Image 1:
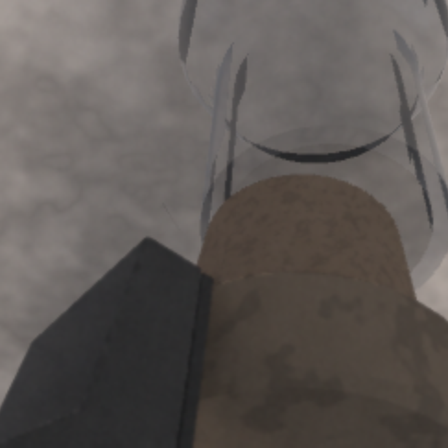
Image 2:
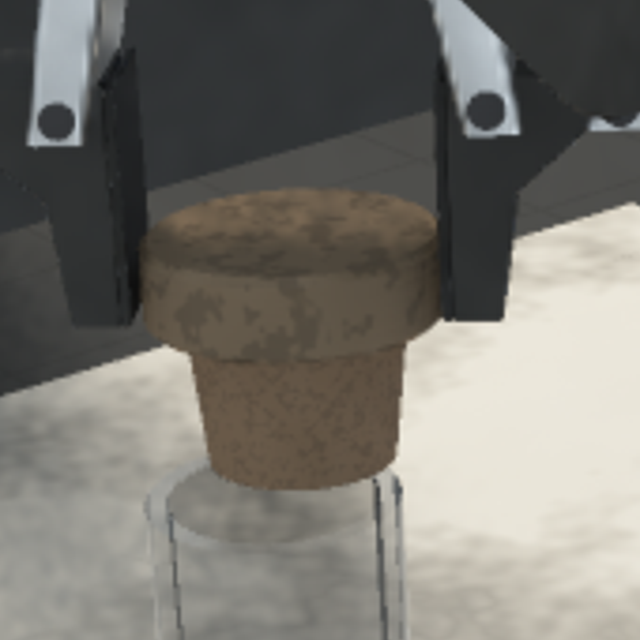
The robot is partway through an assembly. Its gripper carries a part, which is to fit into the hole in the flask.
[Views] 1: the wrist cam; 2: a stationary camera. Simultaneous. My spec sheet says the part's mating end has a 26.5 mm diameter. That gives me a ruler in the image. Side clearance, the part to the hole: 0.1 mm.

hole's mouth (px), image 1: (327, 228)
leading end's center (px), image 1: (303, 248)
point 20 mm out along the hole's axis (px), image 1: (337, 374)
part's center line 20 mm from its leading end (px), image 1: (299, 415)
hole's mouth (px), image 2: (273, 496)
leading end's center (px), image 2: (303, 455)
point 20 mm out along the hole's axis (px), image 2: (263, 349)
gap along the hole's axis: 5 mm
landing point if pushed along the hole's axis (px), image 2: (305, 495)
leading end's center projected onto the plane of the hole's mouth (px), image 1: (301, 214)

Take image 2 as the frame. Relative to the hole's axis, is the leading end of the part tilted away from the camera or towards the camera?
towards

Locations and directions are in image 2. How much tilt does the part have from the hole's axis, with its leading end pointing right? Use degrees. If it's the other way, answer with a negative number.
-1

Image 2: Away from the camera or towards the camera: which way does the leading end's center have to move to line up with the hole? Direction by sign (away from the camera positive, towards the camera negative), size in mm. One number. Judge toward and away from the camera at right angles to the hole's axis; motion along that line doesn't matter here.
0

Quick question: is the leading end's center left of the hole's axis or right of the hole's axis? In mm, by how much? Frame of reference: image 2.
right, 4 mm

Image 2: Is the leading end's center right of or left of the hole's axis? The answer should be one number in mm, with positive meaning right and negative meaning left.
4

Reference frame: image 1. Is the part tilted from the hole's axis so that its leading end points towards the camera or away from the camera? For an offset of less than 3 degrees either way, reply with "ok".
ok

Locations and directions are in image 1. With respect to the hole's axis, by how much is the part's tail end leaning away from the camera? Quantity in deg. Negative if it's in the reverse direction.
2
